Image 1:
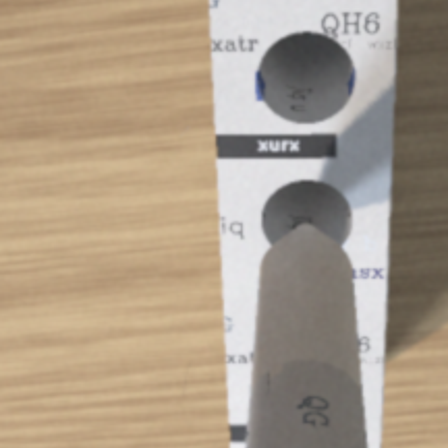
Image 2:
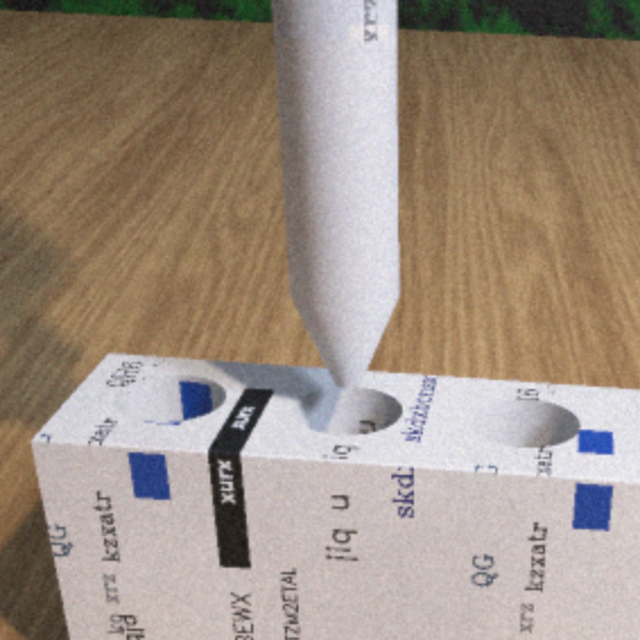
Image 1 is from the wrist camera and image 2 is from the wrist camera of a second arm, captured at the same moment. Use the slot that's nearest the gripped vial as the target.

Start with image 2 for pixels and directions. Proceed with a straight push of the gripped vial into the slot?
Yes. It's lined up and straight, so push it straight in.
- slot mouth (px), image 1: (306, 220)
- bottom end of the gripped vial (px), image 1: (305, 233)
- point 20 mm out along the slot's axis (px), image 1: (306, 265)
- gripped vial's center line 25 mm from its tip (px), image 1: (306, 293)
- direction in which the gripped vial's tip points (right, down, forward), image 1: [0.05, -0.46, 0.89]
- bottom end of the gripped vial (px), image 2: (347, 382)
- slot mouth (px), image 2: (348, 410)
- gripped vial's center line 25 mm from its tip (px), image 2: (343, 252)
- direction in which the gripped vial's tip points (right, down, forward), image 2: [-0.05, 0.84, 0.53]
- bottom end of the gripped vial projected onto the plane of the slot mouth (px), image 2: (348, 410)
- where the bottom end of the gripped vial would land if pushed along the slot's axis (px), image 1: (305, 221)
